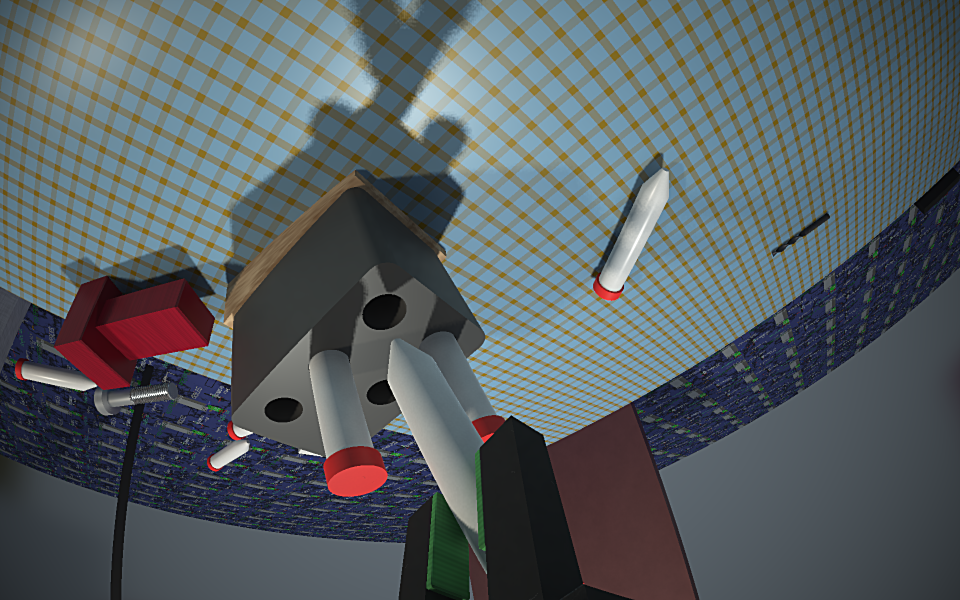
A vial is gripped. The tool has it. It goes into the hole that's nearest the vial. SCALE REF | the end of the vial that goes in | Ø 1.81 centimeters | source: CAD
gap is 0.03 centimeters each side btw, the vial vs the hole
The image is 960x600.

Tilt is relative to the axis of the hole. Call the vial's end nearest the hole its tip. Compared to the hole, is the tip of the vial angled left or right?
Left.

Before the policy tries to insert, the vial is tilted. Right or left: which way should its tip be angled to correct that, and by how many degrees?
Right, 4 degrees
